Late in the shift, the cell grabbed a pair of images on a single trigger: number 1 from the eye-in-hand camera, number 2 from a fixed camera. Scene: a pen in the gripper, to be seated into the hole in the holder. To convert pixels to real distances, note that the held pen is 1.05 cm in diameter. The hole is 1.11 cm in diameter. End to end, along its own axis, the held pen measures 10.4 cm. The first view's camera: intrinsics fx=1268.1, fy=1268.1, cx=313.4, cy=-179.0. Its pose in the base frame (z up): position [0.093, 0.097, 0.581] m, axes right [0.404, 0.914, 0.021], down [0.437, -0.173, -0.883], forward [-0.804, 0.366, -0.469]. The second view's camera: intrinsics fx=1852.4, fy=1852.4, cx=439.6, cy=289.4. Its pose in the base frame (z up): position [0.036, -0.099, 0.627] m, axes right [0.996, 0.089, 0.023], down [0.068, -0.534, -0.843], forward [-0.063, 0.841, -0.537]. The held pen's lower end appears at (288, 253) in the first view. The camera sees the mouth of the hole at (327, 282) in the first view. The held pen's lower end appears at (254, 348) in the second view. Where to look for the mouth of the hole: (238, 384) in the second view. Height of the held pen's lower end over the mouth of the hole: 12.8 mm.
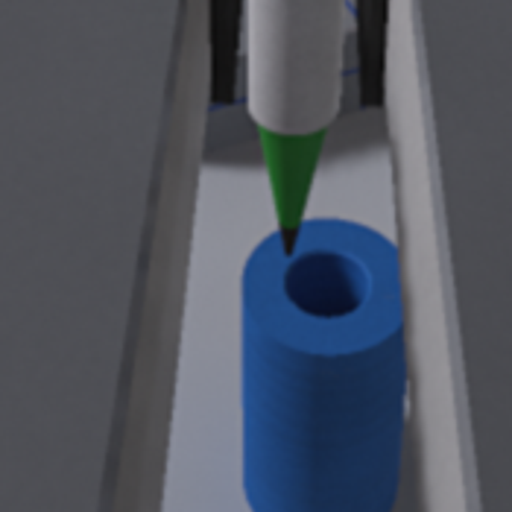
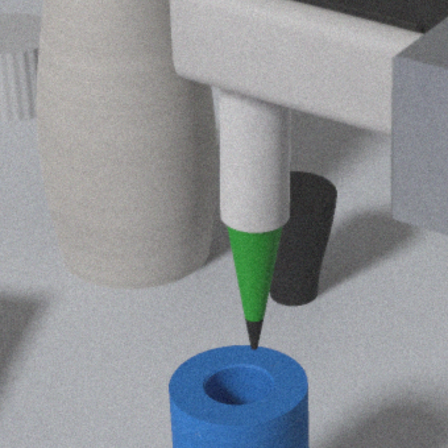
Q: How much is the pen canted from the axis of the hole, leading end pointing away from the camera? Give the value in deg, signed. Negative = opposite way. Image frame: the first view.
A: 1.8
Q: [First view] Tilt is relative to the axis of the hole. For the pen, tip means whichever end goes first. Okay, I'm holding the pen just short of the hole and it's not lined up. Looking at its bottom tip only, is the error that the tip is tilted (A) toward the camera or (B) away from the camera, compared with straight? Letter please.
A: B
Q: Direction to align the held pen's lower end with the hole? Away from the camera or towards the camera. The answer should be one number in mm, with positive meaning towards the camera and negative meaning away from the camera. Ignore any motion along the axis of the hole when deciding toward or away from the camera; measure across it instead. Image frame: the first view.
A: -7
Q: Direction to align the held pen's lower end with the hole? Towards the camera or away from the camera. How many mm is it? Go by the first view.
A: 7 mm away
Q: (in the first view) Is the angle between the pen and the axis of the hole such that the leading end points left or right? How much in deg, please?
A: 0.8° left
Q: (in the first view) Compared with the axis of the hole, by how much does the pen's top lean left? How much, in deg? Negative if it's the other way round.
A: -0.8
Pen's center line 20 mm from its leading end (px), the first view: (292, 133)
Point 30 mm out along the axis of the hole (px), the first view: (334, 108)
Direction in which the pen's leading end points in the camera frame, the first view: [-0.03, 0.87, 0.50]
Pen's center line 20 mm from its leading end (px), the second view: (254, 241)
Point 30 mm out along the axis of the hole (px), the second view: (232, 229)
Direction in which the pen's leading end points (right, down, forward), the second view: [-0.06, 0.84, 0.54]
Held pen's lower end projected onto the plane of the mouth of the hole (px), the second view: (256, 412)
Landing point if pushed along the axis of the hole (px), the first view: (287, 325)
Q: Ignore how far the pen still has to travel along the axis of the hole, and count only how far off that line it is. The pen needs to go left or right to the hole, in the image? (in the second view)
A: Left
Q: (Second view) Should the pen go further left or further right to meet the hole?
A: left
